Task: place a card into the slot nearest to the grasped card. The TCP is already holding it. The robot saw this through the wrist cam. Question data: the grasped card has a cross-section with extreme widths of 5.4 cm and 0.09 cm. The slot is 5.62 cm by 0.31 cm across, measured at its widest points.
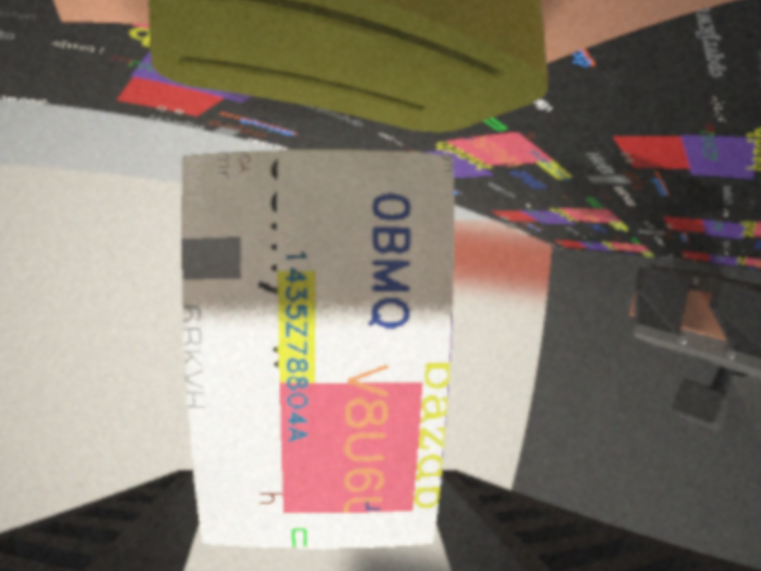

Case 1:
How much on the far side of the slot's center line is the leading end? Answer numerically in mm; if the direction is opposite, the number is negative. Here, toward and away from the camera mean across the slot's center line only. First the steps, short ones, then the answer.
Leading end at (317, 149), slot at (312, 81)
Gap along the axis ≈ 18.0 mm
Pushed straight in, it lands at (326, 70)
Its miss has a component of 12.6 px nearer to the camera
Scale that way ≈ 1.97 px/mm
Offset = 12.6 / 1.97 = 6.4 mm
Answer: -6.4
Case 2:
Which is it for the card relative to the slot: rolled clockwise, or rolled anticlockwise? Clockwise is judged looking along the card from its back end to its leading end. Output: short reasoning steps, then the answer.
Across its leading end, its midline runs from (189, 155) to (445, 155)
Matched to the slot, that would run from (184, 144) to (429, 163)
So it's rolled about 19° anticlockwise
Answer: anticlockwise
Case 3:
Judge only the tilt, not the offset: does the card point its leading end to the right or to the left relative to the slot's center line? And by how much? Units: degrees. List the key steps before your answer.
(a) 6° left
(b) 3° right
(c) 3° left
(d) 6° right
Leading end at (317, 149)
50 mm back along its center line: (317, 401)
If it were straight, that would be at (293, 401)
The difference has a component of 23.8 px to the right
At about 4.97 px/mm, that's 23.8 / 4.97 = 4.8 mm
Its back end leans asin(4.8 / 50) = 6° that way, so its leading end points to the left
Answer: a
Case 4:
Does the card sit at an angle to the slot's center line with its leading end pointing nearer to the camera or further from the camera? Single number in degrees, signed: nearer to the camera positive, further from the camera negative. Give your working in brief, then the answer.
Leading end at (317, 149)
50 mm back along its center line: (317, 401)
If it were straight, that would be at (293, 401)
The difference has a component of 1.3 px further from the camera
At about 1.38 px/mm, that's 1.3 / 1.38 = 0.9 mm
Its back end leans asin(0.9 / 50) = 1° that way, so its leading end points nearer to the camera
Answer: +1
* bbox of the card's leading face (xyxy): [189, 154, 446, 155]
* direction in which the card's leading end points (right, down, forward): [0.00, -0.99, -0.16]
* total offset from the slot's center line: 6.9 mm
